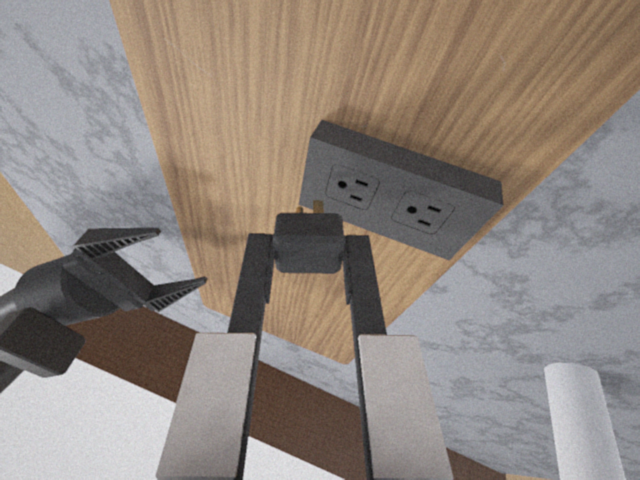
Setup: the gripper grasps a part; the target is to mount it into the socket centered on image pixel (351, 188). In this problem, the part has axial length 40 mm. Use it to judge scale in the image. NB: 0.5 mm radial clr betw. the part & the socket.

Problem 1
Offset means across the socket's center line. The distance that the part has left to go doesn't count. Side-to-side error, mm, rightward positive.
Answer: -18.2 mm

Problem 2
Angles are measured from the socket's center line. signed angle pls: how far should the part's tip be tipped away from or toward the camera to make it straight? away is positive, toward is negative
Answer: -9°

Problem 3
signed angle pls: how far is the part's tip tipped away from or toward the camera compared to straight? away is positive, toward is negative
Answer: +9°

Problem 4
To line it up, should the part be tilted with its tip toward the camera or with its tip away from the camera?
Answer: Tilt it 9° with its tip toward the camera.

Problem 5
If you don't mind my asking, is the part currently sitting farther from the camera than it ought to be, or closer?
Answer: farther

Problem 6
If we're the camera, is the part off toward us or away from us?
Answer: away from us

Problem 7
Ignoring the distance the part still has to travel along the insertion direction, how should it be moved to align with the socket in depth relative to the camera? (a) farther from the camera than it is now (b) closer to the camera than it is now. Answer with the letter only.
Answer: b

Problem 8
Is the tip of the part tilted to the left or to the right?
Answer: The tip is tilted to the left.

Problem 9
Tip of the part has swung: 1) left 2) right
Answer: 1

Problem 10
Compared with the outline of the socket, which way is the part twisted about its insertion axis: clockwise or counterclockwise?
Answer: It's twisted counterclockwise.

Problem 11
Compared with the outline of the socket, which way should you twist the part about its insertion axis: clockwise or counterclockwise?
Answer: Twist it clockwise.

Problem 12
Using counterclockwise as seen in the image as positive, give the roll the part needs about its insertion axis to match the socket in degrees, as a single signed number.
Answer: -9
